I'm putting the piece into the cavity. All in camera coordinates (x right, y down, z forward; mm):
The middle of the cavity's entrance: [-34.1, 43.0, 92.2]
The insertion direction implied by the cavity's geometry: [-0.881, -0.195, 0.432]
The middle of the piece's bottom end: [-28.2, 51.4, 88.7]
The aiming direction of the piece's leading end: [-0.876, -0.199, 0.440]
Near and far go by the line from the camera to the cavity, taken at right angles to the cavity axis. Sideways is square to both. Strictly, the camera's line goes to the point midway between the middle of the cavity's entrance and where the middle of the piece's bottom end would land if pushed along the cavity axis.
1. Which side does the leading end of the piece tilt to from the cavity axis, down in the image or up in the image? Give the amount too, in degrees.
1 degree up
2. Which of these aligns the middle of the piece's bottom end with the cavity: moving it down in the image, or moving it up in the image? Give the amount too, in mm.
5.6 mm up
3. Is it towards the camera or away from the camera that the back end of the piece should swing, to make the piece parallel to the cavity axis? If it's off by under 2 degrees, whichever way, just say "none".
none
